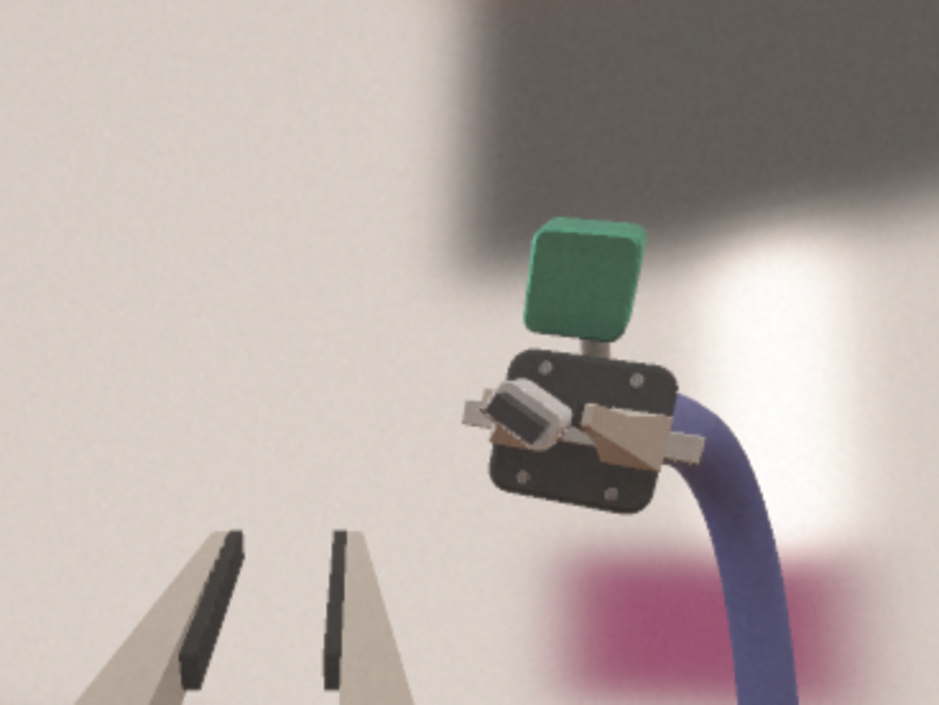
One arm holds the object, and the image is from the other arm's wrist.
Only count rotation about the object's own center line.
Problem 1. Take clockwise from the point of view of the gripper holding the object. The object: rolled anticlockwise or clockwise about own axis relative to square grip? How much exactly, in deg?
25.8° anticlockwise
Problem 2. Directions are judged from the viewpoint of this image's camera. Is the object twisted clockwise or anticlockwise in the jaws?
Clockwise
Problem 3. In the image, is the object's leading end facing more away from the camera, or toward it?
Toward
